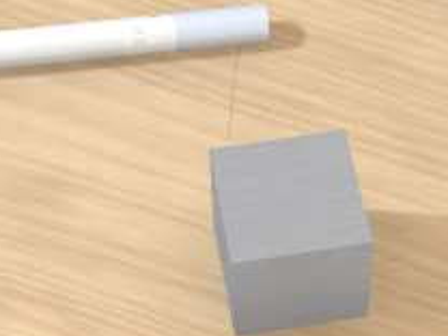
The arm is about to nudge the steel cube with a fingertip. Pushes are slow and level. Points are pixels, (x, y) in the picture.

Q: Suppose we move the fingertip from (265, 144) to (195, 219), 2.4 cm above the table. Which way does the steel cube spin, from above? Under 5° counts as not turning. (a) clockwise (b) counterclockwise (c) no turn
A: b
